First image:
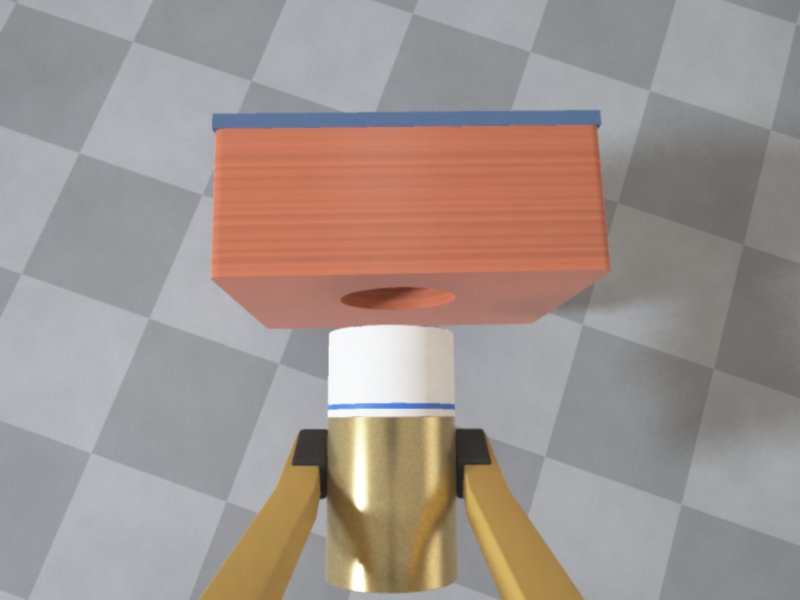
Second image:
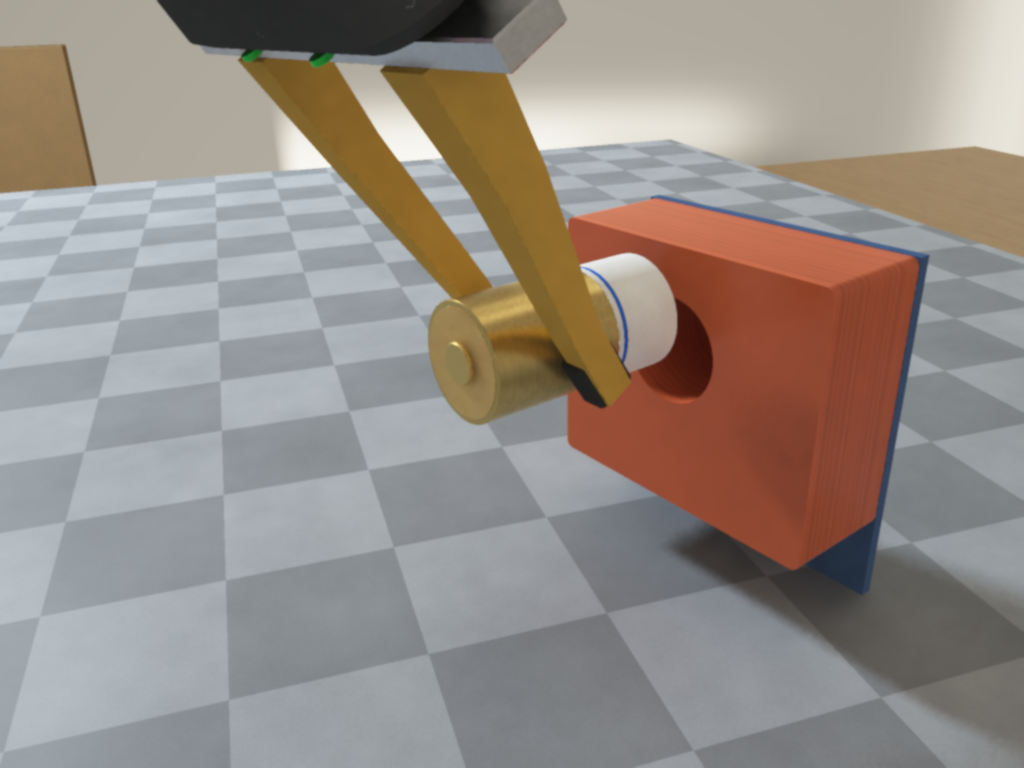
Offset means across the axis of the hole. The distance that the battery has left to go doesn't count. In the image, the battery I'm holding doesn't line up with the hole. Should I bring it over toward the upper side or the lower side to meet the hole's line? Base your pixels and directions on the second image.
lower
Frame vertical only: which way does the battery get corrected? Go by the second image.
Toward the bottom
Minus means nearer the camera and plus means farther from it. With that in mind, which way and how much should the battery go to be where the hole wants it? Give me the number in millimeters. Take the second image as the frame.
+5 mm
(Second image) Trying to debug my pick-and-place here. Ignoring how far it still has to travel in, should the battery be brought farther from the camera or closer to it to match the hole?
Farther
